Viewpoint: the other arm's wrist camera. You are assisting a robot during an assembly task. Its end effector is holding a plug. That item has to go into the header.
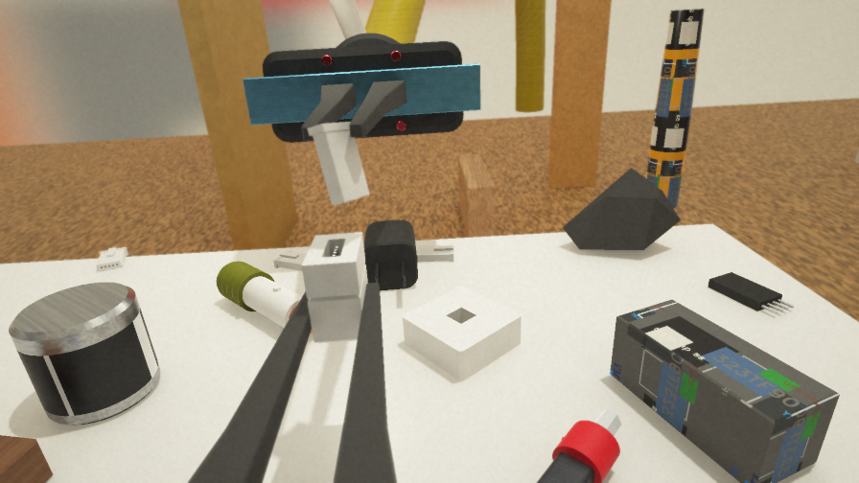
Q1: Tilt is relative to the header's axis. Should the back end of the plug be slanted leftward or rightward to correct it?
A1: It should be slanted rightward.

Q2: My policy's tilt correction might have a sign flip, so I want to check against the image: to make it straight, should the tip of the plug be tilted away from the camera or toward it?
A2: The tip should be tilted away from the camera.

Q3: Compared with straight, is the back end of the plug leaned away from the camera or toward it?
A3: Away from the camera

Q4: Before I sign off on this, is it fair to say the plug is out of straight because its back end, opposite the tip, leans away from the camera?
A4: Yes

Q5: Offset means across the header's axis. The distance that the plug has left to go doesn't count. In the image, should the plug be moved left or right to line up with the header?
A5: Left

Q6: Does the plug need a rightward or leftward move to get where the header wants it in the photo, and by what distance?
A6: Leftward, 6.3 mm

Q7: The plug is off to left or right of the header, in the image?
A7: Right

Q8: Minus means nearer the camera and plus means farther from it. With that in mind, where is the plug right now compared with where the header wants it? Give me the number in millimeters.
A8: +3.9 mm

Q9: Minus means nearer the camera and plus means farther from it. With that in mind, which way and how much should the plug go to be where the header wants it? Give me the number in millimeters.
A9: -3.9 mm

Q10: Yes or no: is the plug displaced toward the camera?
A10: No
